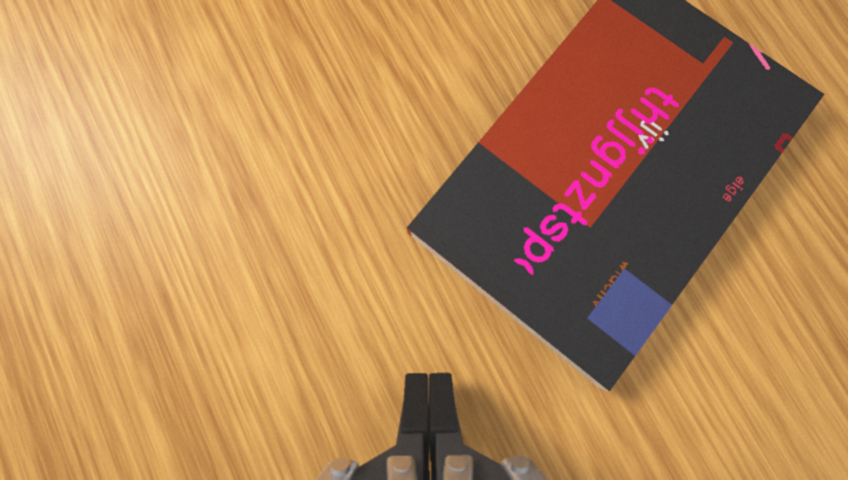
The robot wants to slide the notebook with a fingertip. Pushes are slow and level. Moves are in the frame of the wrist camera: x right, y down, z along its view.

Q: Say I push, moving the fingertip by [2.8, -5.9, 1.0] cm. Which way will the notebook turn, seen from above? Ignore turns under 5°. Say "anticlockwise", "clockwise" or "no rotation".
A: clockwise

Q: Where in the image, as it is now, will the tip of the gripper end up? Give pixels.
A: [506, 228]

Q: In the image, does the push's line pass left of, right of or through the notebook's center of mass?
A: Left of it

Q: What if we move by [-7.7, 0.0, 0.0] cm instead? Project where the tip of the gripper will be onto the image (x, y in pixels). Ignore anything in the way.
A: [202, 400]

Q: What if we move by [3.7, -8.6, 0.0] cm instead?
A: [538, 149]

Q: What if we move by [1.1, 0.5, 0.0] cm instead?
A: [461, 414]

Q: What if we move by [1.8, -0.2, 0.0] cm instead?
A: [481, 395]

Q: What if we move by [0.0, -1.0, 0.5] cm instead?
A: [428, 367]
